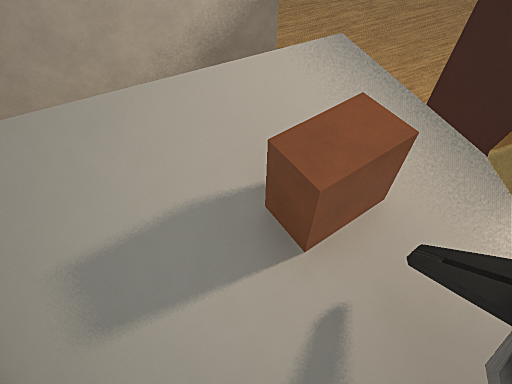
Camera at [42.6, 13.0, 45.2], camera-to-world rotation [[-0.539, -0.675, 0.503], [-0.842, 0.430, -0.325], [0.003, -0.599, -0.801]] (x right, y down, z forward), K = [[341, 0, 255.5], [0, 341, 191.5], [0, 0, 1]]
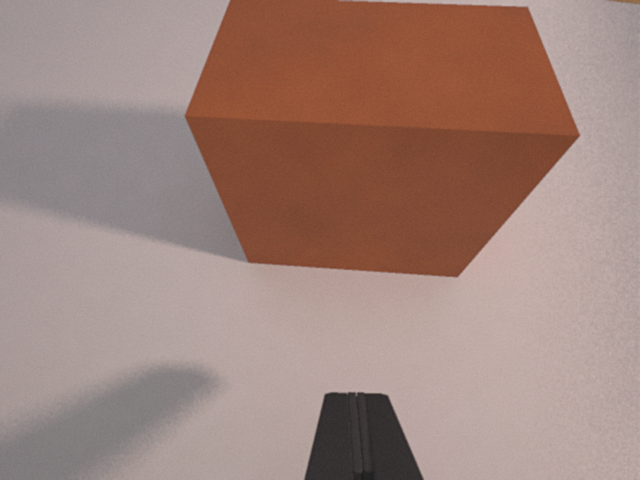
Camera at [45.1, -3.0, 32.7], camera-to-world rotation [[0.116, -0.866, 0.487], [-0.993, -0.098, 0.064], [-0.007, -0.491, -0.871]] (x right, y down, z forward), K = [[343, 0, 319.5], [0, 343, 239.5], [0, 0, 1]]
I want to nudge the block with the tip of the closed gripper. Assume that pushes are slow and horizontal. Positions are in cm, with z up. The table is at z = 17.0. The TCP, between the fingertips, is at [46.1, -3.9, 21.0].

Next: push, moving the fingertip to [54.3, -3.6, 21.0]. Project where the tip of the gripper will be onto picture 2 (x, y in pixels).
[361, 189]

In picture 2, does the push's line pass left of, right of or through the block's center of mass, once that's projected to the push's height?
Through it

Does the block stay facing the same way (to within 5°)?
Yes

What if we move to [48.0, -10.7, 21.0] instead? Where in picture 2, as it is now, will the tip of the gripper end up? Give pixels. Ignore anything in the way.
[566, 361]

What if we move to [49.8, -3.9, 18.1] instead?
[355, 312]

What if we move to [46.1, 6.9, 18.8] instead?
[69, 368]

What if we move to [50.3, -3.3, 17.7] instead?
[341, 303]

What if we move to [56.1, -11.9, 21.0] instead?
[552, 174]

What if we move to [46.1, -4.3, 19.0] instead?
[361, 405]

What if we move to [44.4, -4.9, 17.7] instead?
[370, 459]
